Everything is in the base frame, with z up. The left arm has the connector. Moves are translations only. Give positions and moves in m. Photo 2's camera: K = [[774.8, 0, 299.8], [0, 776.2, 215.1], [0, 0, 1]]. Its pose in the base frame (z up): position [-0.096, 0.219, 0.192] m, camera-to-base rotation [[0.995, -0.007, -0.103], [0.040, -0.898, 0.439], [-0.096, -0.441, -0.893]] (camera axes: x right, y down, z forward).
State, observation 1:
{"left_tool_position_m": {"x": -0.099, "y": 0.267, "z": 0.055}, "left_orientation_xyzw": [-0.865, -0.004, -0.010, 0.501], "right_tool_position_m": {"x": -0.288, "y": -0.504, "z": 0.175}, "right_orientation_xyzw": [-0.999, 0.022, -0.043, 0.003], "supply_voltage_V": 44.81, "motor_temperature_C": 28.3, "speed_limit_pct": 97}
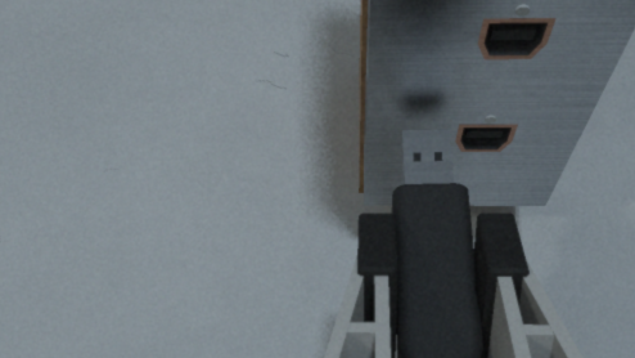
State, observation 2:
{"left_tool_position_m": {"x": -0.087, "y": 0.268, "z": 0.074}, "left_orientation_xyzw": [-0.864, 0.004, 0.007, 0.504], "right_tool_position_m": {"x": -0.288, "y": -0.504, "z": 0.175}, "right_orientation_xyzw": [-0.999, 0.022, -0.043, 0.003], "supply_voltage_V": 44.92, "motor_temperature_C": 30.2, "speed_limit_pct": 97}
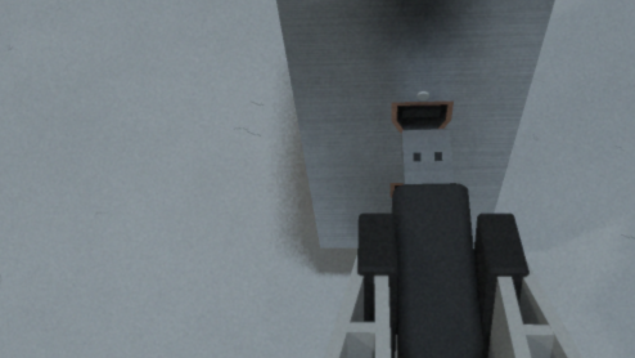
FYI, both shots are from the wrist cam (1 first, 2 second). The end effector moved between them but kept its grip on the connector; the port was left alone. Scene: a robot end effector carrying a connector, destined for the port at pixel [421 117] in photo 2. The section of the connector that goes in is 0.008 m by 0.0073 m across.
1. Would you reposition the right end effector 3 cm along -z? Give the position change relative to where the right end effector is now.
{"x": 0.000, "y": 0.000, "z": -0.030}
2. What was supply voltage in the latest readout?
44.92 V
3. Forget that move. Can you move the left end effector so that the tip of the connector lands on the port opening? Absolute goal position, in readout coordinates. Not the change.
{"x": -0.088, "y": 0.271, "z": 0.077}
